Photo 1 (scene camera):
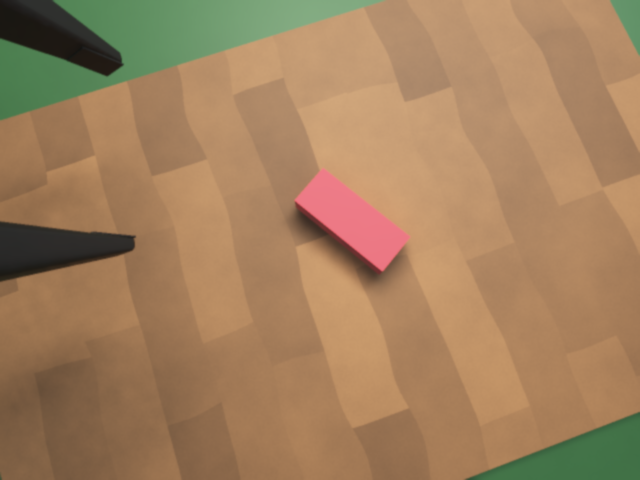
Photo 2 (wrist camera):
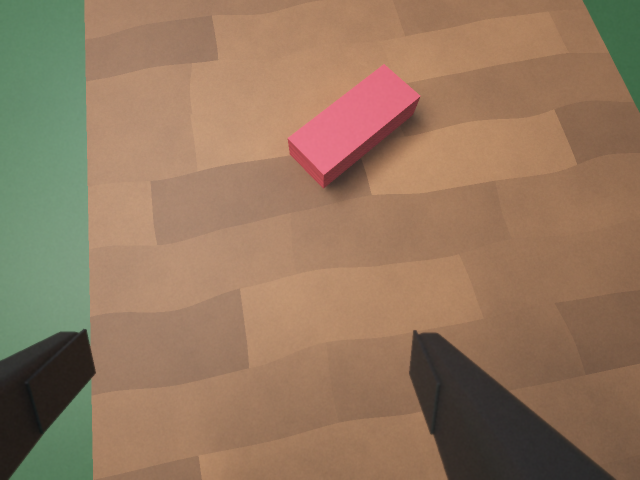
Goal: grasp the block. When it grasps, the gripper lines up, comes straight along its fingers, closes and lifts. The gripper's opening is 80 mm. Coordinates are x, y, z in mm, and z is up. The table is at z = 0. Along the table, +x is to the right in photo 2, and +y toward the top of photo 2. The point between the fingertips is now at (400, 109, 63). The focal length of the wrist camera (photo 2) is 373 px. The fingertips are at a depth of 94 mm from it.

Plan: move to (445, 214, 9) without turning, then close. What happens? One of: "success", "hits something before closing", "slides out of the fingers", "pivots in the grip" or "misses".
success

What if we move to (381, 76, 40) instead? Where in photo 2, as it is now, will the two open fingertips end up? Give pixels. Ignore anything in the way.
(51, 473) and (333, 473)

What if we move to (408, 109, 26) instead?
(175, 351) and (407, 351)

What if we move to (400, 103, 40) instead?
(131, 372) and (394, 373)

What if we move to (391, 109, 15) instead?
(142, 351) and (357, 351)

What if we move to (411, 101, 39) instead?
(168, 379) and (429, 379)
